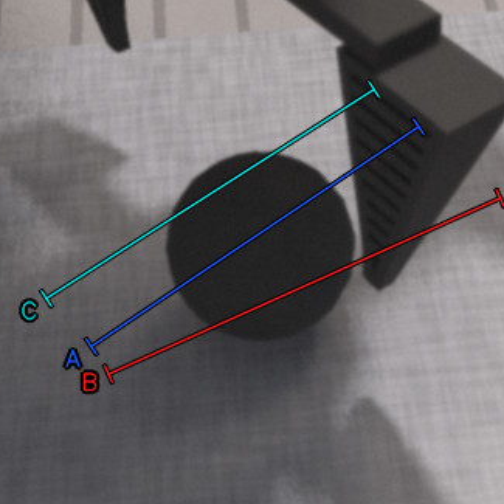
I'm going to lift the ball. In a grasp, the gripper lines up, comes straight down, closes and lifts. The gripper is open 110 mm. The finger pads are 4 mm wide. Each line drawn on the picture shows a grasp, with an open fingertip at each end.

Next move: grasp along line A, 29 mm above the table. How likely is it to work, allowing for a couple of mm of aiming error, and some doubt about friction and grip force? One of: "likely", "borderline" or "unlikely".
likely
